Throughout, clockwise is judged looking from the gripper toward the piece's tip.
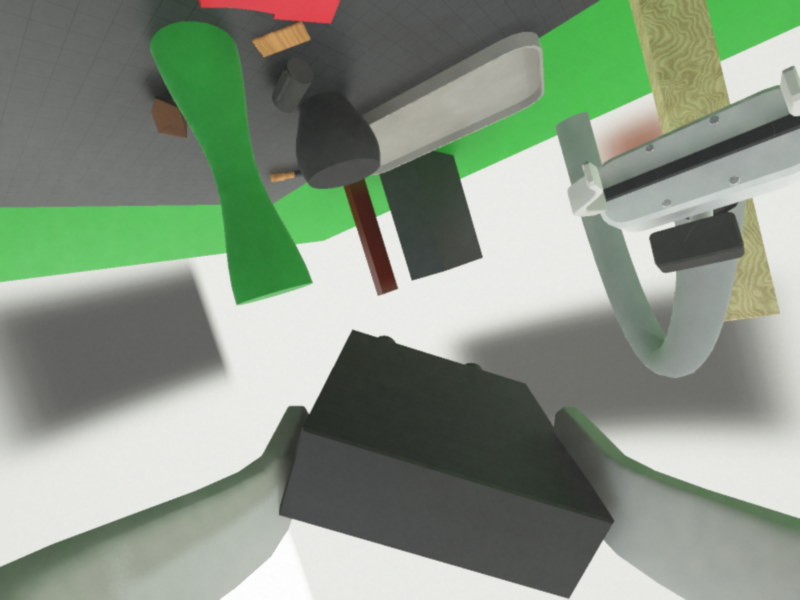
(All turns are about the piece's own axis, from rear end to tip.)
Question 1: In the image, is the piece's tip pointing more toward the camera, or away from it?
Away
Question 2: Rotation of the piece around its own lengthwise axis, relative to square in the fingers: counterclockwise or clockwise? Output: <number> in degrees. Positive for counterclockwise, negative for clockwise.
-17
